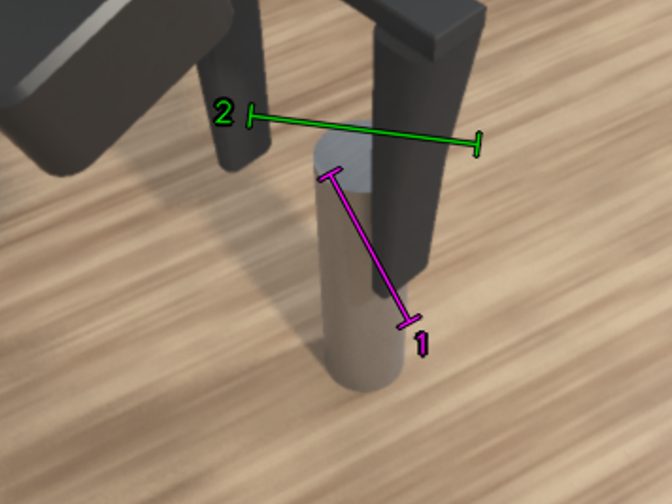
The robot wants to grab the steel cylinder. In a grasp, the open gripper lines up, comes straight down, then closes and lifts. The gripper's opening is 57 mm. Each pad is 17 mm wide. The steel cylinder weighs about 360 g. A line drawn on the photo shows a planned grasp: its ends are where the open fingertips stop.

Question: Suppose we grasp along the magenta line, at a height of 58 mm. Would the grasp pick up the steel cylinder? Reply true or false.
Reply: true
